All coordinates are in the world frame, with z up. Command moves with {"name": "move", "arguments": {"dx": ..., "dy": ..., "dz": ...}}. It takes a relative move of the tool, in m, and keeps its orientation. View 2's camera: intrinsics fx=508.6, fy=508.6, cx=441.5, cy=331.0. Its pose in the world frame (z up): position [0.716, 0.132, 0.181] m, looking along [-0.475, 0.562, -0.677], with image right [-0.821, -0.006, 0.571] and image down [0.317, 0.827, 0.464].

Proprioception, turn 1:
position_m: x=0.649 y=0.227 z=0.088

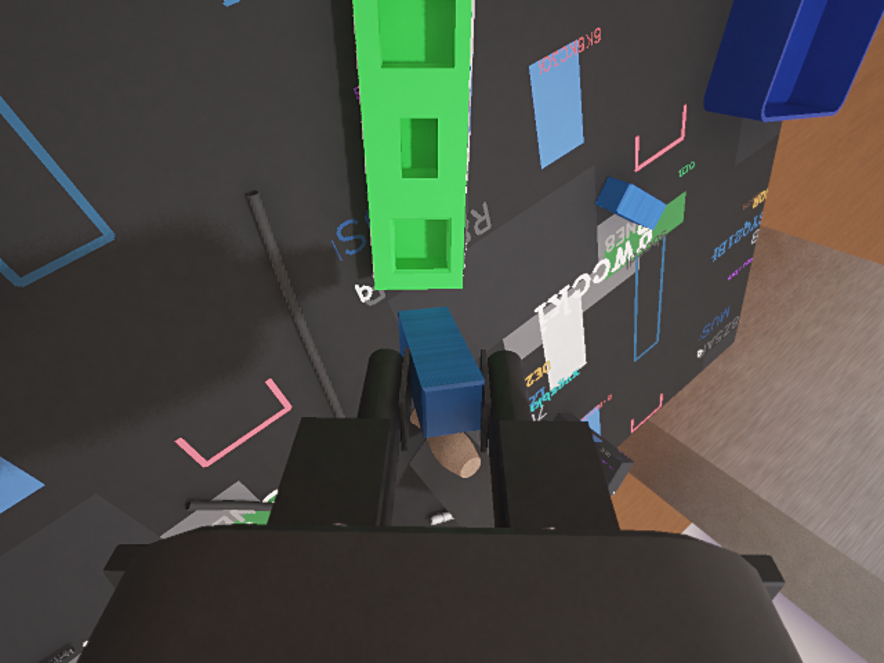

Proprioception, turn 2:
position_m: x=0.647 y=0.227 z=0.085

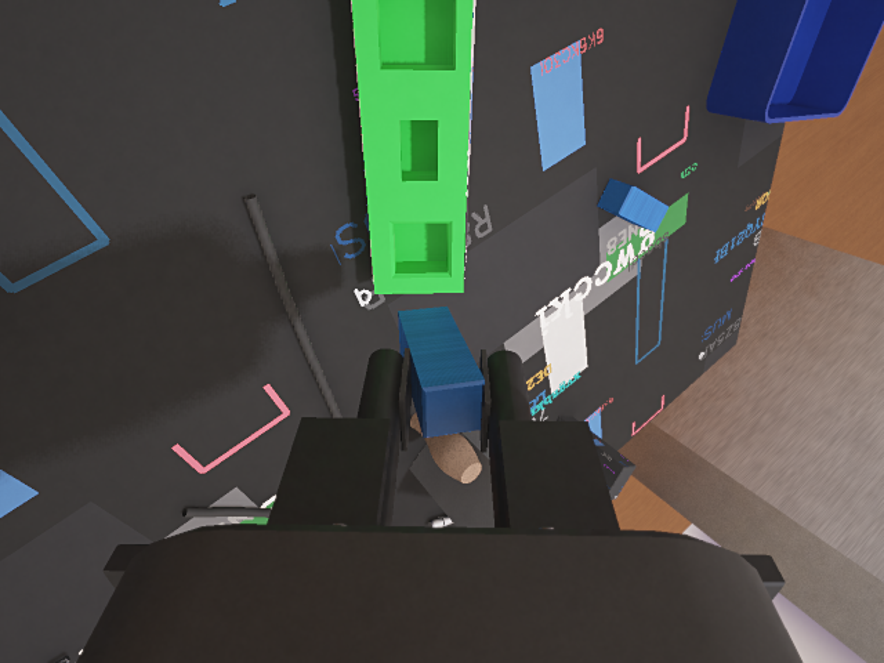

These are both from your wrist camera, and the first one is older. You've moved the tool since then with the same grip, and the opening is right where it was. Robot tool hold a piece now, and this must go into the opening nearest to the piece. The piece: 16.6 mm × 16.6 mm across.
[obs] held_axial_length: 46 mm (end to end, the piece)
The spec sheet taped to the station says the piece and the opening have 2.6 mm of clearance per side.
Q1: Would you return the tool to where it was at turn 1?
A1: {"name": "move", "arguments": {"dx": 0.002, "dy": 0.000, "dz": 0.003}}
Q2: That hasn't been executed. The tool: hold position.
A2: {"name": "move", "arguments": {"dx": 0.000, "dy": 0.000, "dz": 0.000}}
